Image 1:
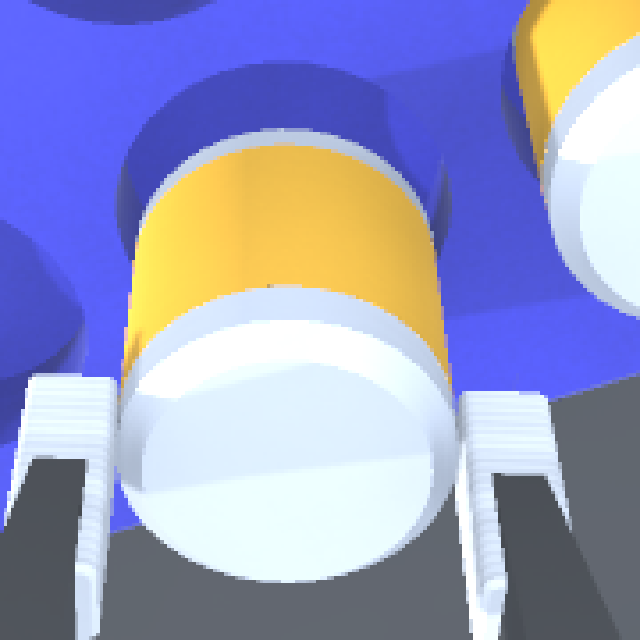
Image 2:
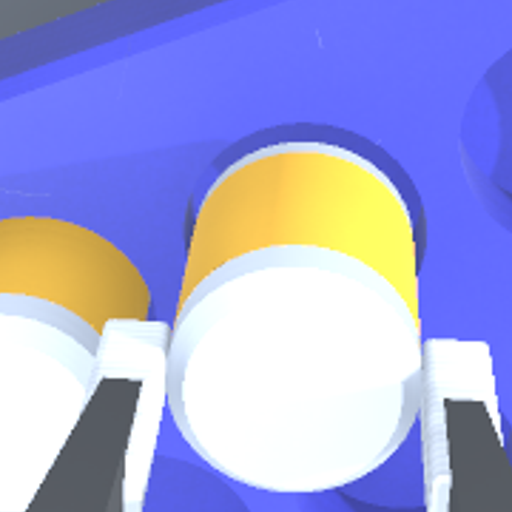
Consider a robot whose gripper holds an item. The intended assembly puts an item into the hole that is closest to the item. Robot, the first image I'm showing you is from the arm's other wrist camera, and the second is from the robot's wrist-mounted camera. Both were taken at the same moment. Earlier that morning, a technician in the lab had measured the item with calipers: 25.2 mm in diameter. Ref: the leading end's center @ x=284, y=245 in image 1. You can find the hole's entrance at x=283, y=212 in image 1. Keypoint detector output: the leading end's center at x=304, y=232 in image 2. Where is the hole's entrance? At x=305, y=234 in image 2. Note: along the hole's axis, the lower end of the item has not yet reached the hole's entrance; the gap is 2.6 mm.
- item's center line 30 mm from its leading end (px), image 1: x=287, y=474
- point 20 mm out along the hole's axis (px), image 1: x=284, y=351
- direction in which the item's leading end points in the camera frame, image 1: [0.01, -0.61, 0.79]
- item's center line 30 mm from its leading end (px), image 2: x=293, y=393
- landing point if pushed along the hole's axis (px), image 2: x=304, y=221
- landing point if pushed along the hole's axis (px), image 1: x=284, y=228
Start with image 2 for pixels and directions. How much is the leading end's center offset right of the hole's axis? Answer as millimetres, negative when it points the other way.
-0.2
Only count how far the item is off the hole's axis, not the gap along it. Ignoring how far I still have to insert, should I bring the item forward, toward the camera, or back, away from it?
I should bring it back.
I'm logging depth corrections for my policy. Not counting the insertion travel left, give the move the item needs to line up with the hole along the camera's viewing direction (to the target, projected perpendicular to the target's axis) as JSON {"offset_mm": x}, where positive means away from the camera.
{"offset_mm": 1.7}
